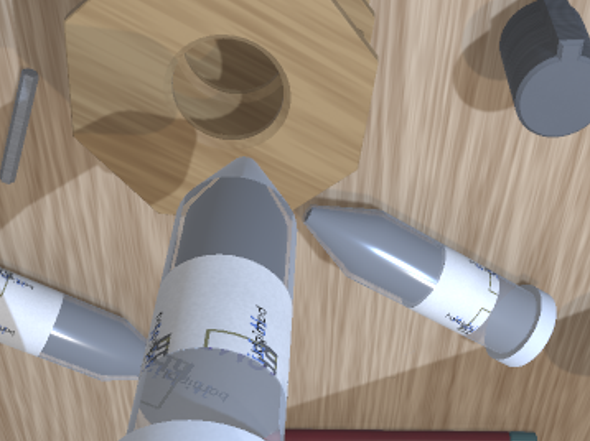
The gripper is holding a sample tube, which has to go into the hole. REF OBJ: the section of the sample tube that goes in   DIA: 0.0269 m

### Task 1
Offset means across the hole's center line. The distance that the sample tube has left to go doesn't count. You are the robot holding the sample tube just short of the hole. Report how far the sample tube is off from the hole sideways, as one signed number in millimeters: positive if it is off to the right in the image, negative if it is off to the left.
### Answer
+6.7 mm

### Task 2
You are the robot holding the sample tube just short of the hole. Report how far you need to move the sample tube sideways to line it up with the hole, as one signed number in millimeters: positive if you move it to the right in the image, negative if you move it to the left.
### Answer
-6.7 mm

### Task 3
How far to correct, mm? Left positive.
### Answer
6.7 mm

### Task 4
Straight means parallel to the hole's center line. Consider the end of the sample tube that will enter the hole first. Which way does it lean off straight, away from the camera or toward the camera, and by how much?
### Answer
Away from the camera, 2°

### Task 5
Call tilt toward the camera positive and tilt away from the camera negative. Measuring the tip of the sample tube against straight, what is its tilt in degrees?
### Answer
-2°

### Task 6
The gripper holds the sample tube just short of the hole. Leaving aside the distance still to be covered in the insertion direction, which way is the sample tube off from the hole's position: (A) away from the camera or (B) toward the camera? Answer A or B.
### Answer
B

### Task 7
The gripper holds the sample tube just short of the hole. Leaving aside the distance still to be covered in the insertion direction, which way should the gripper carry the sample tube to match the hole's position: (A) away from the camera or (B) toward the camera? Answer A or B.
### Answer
A

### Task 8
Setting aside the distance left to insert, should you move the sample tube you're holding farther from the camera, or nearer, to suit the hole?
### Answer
Farther
